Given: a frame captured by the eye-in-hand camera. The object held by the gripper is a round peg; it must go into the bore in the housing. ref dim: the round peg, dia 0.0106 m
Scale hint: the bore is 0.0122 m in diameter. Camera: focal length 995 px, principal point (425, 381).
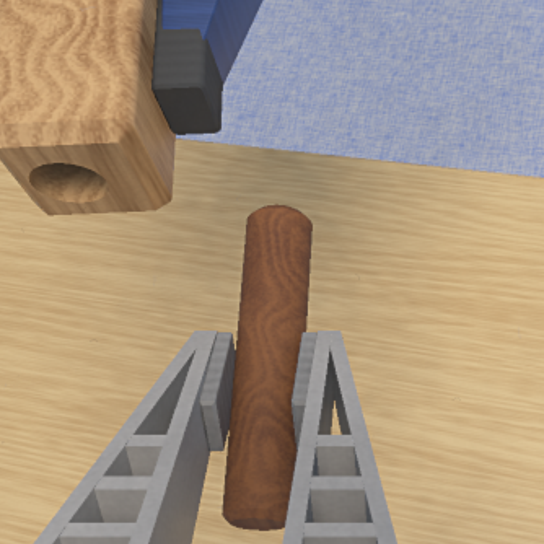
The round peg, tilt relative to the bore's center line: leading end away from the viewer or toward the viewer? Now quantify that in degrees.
0°
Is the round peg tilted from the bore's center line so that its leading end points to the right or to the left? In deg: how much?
3° right
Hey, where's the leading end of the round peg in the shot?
(280, 217)
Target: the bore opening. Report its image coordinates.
(69, 183)
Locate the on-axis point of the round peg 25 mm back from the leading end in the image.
(270, 360)
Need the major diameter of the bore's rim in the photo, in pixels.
81
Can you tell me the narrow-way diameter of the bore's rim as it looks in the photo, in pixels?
38
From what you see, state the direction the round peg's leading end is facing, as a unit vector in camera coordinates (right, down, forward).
[0.01, -0.94, 0.35]
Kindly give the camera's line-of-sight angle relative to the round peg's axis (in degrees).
60
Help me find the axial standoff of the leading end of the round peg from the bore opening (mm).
5.2
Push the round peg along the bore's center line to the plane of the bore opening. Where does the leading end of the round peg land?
(280, 189)
